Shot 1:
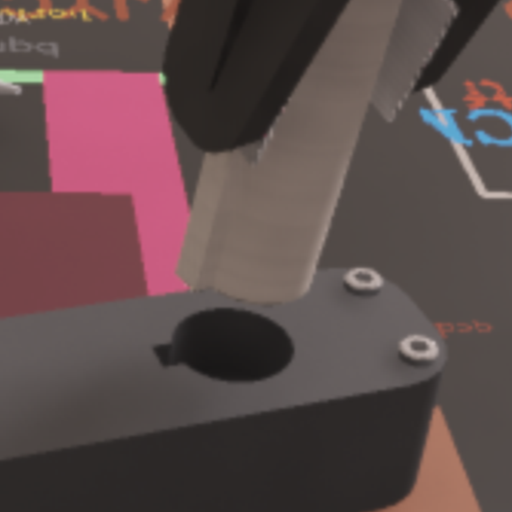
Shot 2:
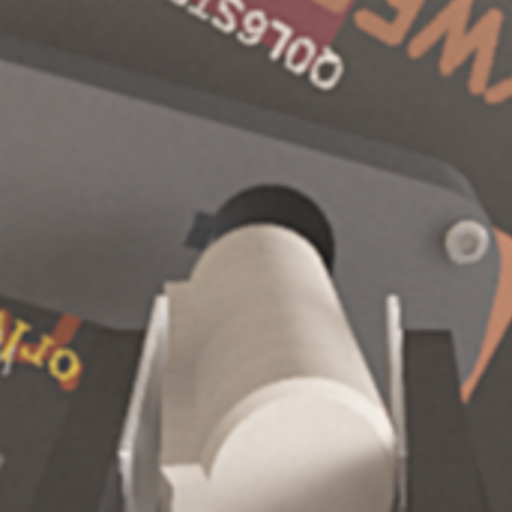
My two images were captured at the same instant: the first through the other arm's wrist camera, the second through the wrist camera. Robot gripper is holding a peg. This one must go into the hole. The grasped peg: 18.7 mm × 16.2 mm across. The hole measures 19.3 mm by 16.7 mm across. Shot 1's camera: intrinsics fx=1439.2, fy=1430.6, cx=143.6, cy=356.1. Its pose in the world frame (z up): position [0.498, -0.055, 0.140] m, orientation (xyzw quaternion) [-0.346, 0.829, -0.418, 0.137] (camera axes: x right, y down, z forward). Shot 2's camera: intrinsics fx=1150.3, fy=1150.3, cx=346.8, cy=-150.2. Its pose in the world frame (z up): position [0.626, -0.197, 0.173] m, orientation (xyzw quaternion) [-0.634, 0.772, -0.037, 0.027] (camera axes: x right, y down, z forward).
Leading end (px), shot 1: (247, 274)
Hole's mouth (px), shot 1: (232, 344)
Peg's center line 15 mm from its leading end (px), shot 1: (276, 173)
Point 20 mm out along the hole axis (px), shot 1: (248, 219)
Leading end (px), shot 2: (257, 294)
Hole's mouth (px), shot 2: (269, 251)
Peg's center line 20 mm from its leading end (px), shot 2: (272, 361)
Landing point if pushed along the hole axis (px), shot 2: (265, 264)
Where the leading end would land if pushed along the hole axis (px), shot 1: (237, 351)
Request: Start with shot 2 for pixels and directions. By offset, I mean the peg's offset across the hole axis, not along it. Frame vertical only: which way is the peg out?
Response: Toward the bottom
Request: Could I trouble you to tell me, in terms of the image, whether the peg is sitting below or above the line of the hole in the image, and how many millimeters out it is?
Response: Below, 1.7 mm
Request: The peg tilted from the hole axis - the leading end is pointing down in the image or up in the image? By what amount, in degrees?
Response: 2.2 degrees up
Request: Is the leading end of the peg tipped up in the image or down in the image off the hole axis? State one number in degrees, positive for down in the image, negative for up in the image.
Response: -2.2
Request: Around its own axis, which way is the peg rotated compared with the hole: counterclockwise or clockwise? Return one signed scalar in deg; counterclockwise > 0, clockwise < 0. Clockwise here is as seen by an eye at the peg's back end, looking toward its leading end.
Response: 16.0
